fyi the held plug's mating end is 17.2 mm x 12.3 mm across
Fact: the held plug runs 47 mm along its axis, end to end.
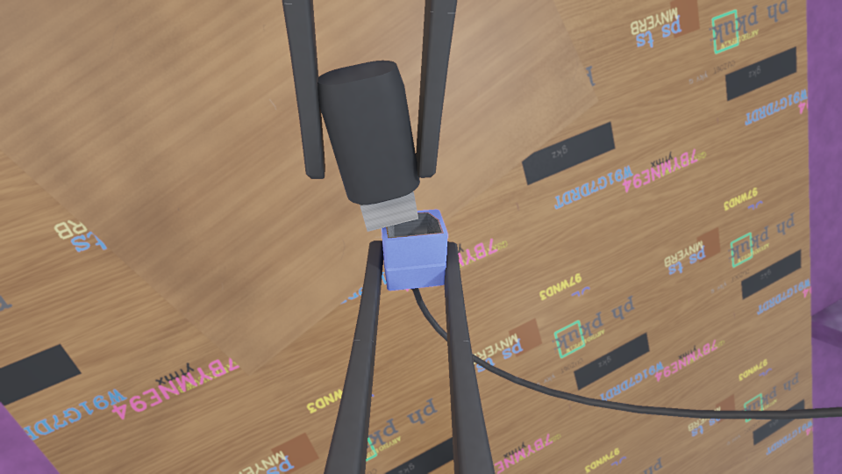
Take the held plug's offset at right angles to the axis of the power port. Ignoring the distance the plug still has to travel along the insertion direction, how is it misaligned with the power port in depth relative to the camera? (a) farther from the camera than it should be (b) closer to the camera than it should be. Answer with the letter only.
b
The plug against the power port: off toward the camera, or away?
toward the camera
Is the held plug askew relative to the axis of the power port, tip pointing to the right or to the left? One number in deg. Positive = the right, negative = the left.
8
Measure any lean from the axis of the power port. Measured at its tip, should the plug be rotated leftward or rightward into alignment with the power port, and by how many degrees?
Leftward, 8°
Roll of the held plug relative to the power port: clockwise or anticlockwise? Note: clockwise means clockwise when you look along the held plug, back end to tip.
Anticlockwise
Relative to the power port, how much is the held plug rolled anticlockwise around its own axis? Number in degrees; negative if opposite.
4
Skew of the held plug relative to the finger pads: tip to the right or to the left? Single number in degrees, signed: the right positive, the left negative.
12
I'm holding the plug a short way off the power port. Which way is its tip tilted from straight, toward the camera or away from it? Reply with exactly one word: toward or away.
away
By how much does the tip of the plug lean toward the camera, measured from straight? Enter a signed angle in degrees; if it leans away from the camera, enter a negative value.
-3°
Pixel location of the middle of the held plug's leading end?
[390, 215]
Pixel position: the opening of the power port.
[413, 224]
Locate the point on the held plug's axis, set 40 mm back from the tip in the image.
[363, 99]
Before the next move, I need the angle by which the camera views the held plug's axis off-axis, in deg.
55 deg
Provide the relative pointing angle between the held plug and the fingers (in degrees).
13 deg
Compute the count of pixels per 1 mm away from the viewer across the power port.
1.6
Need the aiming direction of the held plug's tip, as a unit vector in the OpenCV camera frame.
[0.14, 0.77, 0.63]
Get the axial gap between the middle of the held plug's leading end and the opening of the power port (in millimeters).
5.1 mm
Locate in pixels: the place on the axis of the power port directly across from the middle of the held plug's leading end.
[413, 211]
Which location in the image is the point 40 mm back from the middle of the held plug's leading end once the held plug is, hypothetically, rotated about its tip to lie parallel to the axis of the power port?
[384, 94]
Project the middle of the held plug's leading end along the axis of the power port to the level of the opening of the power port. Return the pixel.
[390, 227]
